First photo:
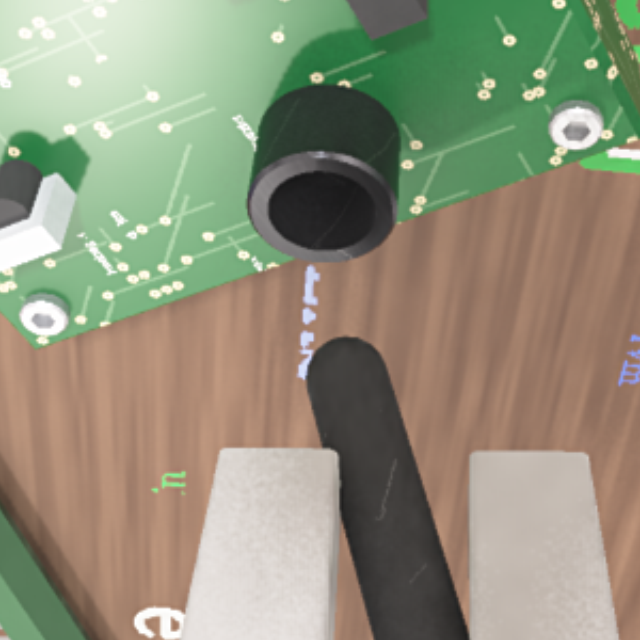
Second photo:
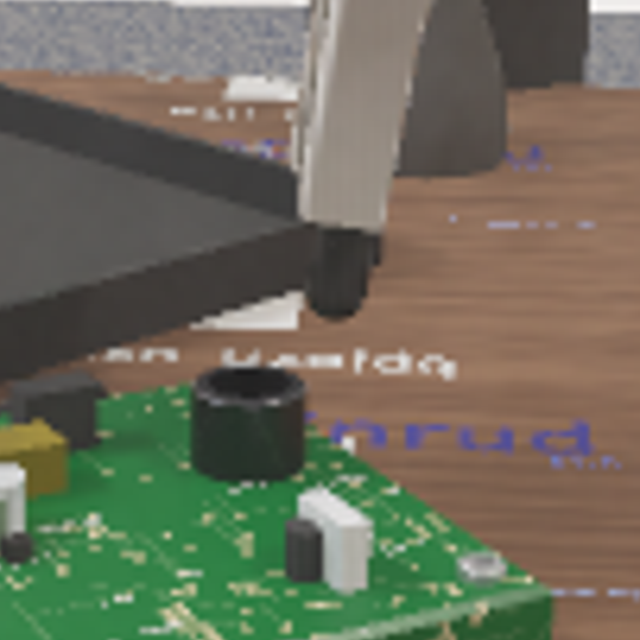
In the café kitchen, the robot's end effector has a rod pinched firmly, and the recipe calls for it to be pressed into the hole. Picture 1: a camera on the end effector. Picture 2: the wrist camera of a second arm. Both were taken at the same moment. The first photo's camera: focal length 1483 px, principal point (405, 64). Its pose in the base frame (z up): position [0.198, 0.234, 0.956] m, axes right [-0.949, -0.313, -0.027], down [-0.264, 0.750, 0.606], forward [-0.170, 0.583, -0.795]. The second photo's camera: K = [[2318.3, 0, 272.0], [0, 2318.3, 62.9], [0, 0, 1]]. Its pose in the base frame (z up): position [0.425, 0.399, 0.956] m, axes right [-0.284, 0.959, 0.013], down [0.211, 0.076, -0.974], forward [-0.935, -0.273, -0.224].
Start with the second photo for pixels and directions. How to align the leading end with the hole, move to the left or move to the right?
Left

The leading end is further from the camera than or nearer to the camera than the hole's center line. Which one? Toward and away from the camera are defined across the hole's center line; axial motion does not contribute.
Further

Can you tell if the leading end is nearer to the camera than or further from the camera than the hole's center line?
Further

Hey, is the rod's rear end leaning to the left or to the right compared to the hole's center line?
Right

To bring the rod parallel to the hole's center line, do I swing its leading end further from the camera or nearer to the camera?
Further

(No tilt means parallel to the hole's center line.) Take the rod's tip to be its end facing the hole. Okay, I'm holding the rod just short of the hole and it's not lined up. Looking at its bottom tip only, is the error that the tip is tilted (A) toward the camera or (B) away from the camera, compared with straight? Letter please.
A
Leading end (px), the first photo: (336, 343)
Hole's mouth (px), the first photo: (321, 212)
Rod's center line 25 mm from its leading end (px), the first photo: (414, 612)
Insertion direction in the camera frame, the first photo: [0.03, -0.61, 0.79]
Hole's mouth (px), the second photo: (249, 382)
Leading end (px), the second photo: (329, 320)
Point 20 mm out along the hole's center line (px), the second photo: (251, 219)
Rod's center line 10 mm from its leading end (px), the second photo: (346, 237)
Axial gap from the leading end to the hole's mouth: 7.2 mm
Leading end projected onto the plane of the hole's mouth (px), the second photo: (328, 378)
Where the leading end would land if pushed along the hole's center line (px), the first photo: (341, 285)

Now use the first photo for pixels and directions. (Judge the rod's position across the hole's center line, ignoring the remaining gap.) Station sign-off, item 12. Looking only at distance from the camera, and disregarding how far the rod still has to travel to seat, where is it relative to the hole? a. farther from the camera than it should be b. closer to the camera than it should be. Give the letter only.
a

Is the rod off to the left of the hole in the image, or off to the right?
It's off to the right.

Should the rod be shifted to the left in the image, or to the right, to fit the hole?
It should be shifted to the left.

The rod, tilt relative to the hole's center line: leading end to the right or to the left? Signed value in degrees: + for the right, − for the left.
-19

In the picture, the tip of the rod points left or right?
left
